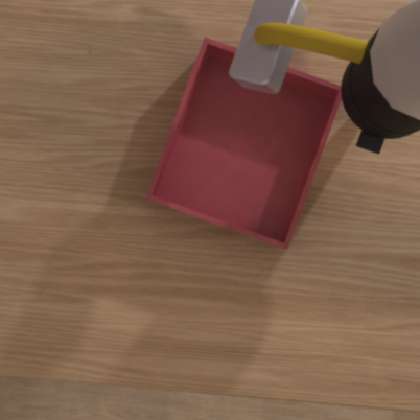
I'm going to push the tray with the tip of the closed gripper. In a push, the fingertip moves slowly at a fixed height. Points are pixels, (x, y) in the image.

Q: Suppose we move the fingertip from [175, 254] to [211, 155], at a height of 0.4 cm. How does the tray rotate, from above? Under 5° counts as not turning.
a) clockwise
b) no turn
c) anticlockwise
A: a
